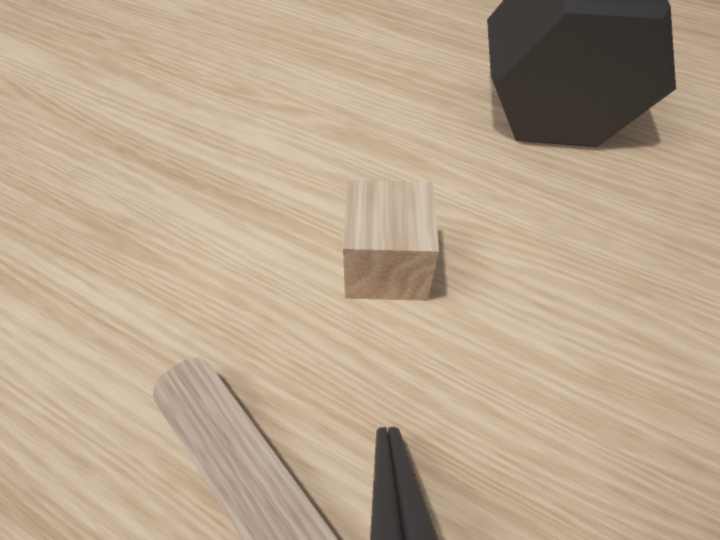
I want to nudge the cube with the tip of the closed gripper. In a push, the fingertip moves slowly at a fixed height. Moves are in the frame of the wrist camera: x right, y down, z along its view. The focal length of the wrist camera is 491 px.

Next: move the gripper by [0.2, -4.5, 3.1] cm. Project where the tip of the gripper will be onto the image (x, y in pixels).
[387, 273]

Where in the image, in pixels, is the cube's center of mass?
[388, 241]

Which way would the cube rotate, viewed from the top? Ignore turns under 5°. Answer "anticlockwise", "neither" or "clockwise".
neither
